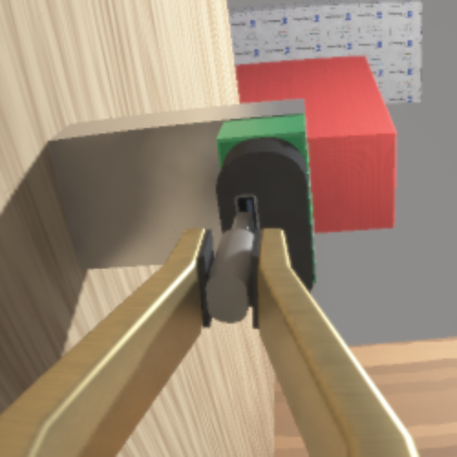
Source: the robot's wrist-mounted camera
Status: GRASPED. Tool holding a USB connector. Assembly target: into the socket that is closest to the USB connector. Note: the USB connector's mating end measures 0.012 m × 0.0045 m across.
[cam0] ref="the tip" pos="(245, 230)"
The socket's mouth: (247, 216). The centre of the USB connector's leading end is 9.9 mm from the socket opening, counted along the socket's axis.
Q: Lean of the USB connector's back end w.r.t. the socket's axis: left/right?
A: Left
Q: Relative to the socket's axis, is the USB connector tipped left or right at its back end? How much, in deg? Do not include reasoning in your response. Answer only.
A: Left, 2°
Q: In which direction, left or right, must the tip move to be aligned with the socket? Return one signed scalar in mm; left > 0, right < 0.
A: 0
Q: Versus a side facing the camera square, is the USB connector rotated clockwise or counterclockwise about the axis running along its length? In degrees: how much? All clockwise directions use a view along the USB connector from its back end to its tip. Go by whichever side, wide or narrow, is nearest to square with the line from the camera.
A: Counterclockwise, 15°
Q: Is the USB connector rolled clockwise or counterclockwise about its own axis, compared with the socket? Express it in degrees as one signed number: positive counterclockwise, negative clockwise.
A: -5
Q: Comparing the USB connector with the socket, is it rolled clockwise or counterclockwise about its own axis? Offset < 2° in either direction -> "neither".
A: Clockwise
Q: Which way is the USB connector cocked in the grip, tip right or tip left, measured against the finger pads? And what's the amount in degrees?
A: Right, 3°
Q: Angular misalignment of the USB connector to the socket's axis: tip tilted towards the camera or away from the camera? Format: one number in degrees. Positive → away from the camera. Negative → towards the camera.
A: -4
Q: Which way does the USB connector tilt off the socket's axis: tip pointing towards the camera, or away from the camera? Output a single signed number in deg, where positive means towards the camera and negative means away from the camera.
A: 4
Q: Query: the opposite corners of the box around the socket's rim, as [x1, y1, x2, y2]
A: [236, 196, 258, 235]
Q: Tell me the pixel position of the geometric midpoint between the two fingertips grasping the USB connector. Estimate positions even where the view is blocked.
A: (234, 264)
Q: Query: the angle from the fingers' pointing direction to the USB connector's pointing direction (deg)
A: 4°
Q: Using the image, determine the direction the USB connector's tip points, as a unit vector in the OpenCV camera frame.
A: [0.05, -0.50, 0.86]
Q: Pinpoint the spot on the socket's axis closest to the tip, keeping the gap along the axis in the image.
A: (245, 230)
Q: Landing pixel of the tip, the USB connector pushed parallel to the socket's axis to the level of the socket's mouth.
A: (247, 215)
